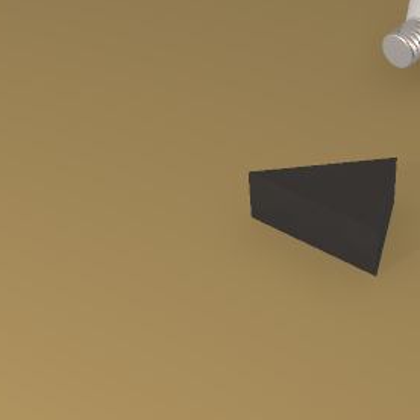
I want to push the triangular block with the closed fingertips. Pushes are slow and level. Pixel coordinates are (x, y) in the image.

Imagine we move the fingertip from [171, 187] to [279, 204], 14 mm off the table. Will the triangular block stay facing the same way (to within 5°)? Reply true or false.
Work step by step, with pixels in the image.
In the image, it goes mostly right.
The center of mass is at [340, 209]. Projected to the push's height, it's at [340, 214].
The push's line passes through the center of mass.
Pushing right, through the center of mass, slides it with almost no turn.
Answer: true
